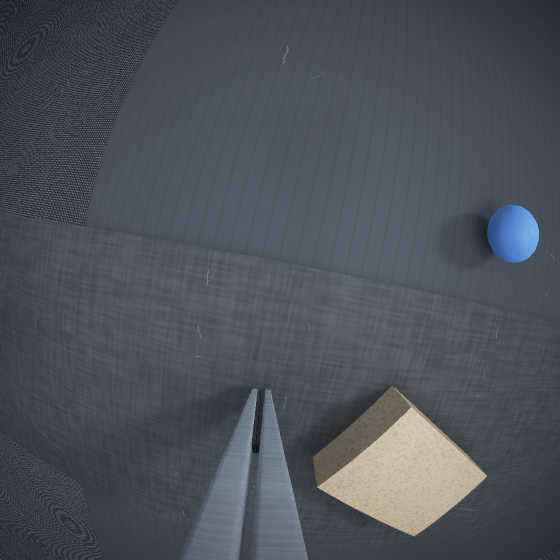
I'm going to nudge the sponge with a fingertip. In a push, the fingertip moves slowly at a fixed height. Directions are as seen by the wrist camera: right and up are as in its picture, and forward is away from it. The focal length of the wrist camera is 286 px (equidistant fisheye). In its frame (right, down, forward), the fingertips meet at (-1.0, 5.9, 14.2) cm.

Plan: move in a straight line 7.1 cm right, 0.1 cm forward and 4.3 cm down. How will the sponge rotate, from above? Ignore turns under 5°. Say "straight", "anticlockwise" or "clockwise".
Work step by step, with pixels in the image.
The push goes from (261, 393) to (381, 450).
In the image, it goes mostly right.
The center of mass is at (407, 472). Projected to the push's height, it's at (403, 465).
The push's line passes through the center of mass.
Pushing right, through the center of mass, slides it with almost no turn.
Answer: straight

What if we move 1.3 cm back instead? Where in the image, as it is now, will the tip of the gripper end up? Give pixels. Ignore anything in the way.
(259, 403)

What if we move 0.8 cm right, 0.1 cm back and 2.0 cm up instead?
(277, 358)
